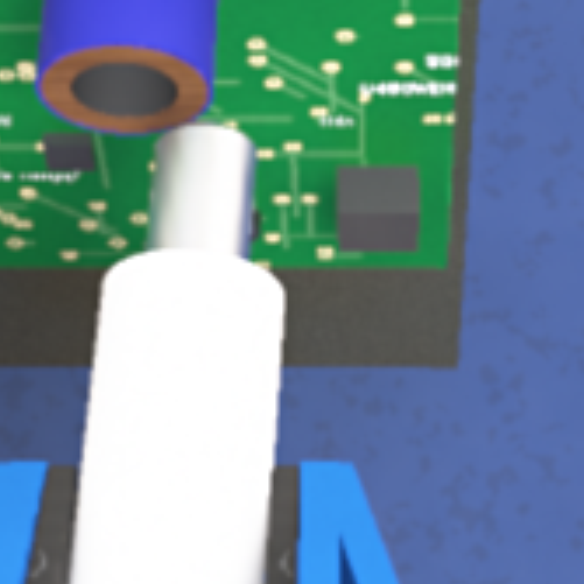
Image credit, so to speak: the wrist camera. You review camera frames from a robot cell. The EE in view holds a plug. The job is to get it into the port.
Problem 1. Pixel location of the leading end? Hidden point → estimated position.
(207, 137)
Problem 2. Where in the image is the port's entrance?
(124, 90)
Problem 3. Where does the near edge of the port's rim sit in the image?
(125, 61)
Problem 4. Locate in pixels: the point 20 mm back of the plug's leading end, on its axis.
(187, 363)
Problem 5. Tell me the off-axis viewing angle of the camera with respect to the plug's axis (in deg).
61
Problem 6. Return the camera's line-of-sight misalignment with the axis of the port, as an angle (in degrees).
59
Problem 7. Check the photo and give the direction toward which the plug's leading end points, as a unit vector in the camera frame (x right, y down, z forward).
[0.05, -0.80, 0.59]
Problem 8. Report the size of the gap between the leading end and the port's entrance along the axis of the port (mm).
3.5
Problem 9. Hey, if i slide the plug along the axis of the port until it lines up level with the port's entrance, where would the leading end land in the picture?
(209, 100)
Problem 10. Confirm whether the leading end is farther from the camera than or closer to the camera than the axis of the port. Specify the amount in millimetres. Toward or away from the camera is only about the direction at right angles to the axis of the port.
1.0 mm farther
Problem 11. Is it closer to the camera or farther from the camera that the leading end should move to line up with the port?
closer
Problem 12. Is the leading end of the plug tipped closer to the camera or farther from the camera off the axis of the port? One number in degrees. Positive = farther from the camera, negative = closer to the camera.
-1
